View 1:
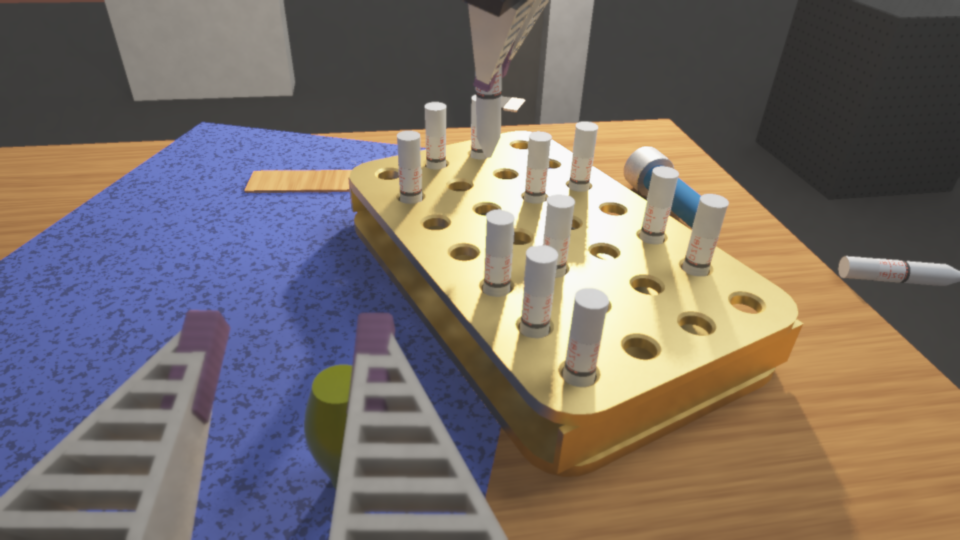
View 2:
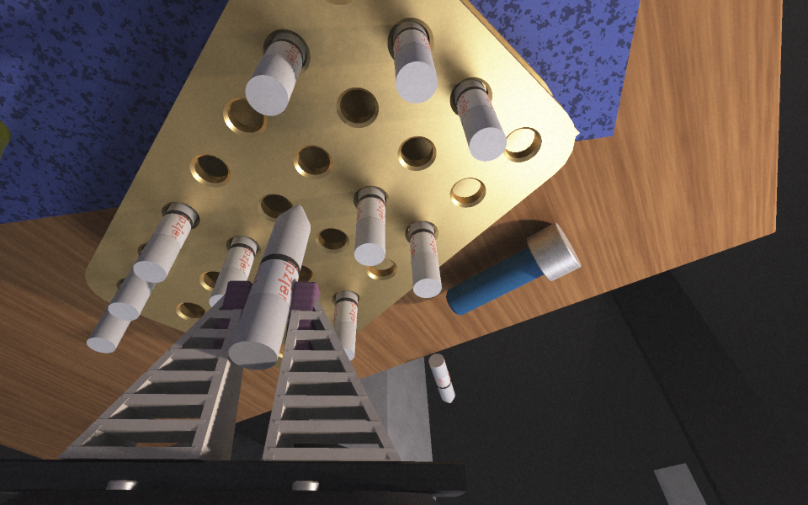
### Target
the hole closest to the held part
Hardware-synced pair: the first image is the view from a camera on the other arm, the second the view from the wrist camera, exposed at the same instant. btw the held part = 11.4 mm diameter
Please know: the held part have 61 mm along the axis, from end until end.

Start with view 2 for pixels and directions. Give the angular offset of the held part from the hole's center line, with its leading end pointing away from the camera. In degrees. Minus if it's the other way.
+1.2
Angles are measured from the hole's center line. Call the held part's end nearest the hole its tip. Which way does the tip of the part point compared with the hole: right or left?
Right
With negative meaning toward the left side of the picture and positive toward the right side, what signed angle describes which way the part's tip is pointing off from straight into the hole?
+2.2°
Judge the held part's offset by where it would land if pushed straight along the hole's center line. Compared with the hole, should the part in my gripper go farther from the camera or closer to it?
It should go closer to the camera.
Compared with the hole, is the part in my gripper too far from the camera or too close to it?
It's too far from the camera.
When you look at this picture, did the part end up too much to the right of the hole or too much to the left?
left
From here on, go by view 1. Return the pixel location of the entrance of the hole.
(487, 208)
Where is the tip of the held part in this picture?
(488, 157)
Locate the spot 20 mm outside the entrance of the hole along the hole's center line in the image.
(488, 173)
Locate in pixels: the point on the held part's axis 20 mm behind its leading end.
(488, 117)
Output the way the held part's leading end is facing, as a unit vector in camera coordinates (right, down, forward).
[0.01, 0.80, 0.59]
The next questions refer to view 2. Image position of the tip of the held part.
(298, 208)
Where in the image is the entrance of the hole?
(313, 162)
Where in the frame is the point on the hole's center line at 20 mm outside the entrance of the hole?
(306, 191)
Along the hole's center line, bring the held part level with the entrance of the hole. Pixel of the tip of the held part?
(309, 163)
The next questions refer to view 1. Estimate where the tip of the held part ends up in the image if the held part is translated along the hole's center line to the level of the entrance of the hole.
(486, 210)
